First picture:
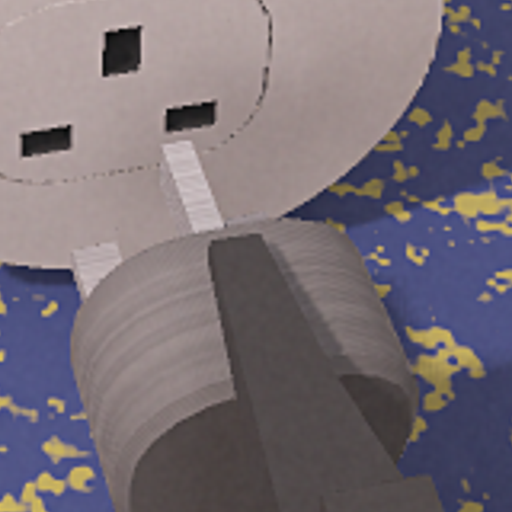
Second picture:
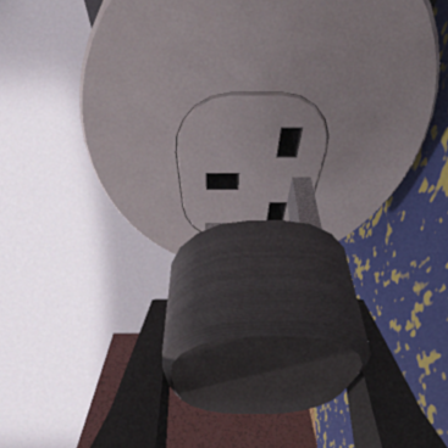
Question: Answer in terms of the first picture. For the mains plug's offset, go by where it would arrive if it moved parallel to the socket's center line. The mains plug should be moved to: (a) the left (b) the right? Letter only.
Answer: a
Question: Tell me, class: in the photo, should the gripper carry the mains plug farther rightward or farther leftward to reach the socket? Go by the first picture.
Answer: It should carry it farther leftward.
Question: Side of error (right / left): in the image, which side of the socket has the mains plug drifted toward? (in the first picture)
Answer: Right
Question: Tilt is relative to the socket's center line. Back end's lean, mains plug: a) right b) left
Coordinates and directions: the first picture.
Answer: a
